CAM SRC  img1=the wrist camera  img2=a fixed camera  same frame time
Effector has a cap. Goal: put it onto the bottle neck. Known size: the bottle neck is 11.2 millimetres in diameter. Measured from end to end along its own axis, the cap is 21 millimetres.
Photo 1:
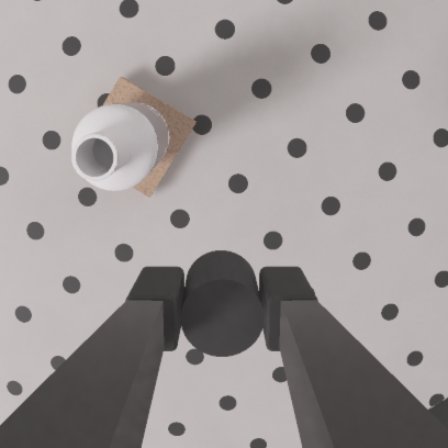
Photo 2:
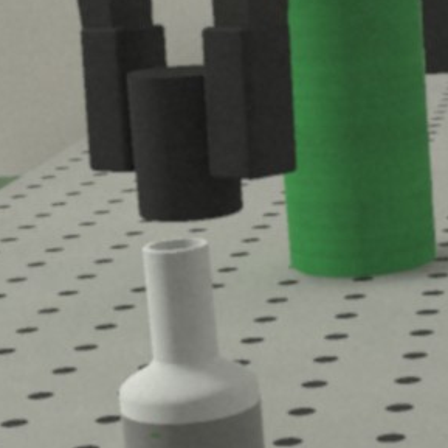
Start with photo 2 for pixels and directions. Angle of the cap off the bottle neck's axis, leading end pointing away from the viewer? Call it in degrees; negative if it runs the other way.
0
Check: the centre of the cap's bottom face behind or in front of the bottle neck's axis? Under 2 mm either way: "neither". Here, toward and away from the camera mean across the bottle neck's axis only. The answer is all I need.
in front
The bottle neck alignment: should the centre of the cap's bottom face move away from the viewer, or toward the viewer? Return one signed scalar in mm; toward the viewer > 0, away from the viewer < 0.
-39.4
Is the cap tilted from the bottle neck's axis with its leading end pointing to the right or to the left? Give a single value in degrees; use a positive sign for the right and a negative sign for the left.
-1
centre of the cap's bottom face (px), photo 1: (220, 283)
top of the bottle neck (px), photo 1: (94, 157)
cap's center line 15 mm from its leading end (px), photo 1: (221, 308)
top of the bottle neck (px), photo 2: (175, 244)
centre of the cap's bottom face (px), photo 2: (191, 212)
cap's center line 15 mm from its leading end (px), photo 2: (183, 111)
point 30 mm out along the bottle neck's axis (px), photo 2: (158, 67)
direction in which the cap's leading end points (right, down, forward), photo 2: [0.06, 0.97, 0.22]
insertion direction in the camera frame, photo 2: [0.07, 0.97, 0.22]
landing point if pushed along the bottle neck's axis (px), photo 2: (198, 293)
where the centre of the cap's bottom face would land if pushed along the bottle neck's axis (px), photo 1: (220, 267)
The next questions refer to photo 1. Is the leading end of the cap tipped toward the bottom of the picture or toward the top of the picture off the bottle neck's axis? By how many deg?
0°
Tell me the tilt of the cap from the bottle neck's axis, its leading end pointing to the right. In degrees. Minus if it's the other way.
-1
